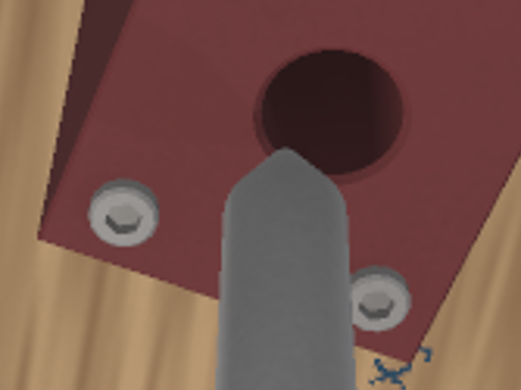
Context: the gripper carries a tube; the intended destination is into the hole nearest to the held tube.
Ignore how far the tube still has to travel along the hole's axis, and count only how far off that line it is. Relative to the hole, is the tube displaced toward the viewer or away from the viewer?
Away from the viewer
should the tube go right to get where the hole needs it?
yes
